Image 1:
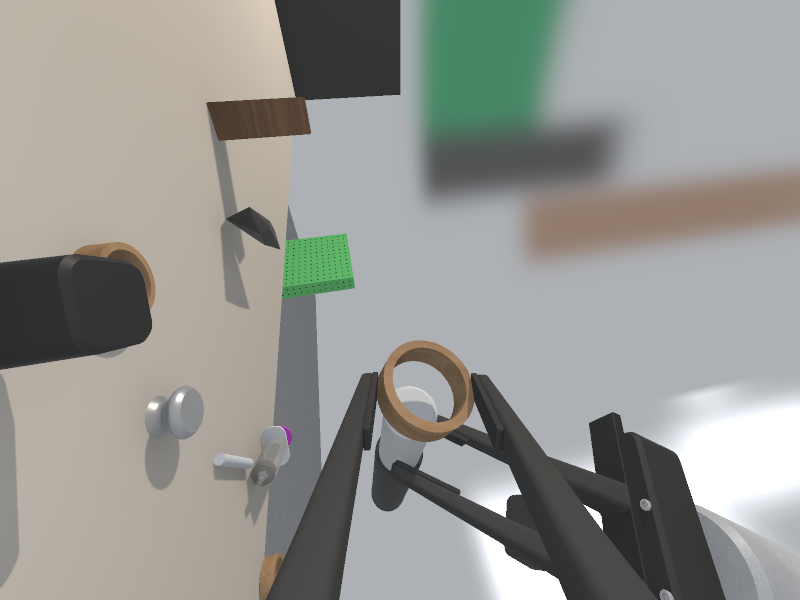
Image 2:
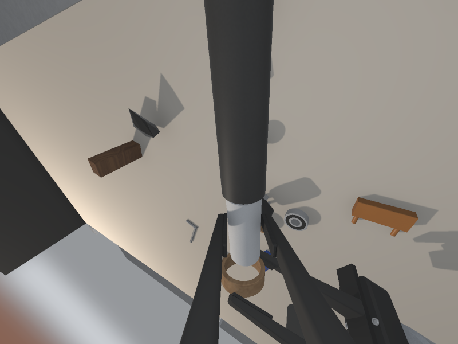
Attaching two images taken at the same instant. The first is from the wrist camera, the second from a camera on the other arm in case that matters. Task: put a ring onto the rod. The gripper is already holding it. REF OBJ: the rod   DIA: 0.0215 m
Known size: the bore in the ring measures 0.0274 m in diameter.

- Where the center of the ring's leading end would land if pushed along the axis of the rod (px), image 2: [242, 256]
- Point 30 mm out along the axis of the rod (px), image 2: [245, 279]
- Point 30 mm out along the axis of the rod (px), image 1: [421, 371]
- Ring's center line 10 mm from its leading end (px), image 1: [429, 382]
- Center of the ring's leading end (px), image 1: [420, 394]
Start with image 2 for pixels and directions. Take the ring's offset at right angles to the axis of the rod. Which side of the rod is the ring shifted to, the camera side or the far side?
The camera side, 2 mm.
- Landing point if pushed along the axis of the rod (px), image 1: [416, 405]
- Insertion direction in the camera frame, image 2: [-0.06, -0.89, -0.46]
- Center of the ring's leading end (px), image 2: [242, 265]
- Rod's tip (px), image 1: [411, 409]
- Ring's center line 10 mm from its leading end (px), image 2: [242, 276]
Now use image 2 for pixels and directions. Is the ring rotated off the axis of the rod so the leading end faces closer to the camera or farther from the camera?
Farther
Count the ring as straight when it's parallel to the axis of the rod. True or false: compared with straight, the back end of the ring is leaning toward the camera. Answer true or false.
true
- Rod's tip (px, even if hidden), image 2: [245, 254]
